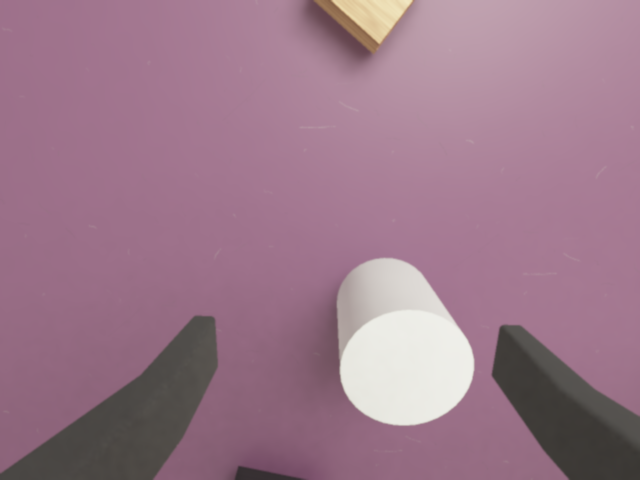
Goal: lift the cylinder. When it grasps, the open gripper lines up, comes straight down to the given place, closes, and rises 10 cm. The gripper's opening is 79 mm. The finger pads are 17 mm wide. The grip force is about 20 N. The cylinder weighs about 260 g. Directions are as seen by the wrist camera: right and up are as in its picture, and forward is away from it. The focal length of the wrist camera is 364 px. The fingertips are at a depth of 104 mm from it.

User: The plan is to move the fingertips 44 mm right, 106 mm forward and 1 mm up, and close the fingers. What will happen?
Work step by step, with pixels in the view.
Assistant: Open fingertips: (345, 290) and (483, 294)
Their height above the table: 50 mm
Way in: clear.
The fingers overlap it by 31 mm from their tips.
They meet a corner or a slope.
That's too steep for friction to hold.
Answer: It slips out as the fingers close.
